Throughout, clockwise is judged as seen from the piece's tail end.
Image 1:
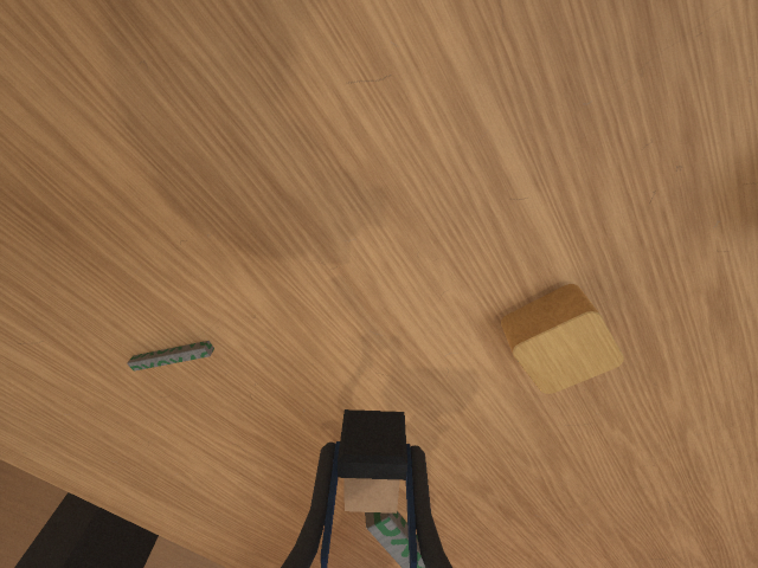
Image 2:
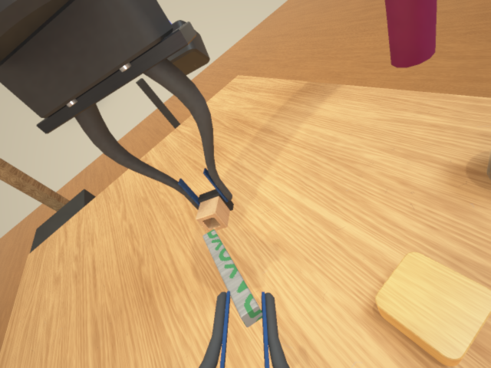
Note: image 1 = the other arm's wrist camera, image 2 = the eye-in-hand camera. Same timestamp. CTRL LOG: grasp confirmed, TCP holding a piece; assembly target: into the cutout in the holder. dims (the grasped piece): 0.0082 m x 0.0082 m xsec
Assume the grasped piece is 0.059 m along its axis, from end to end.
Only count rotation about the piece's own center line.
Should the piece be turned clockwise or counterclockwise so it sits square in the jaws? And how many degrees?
22 deg clockwise
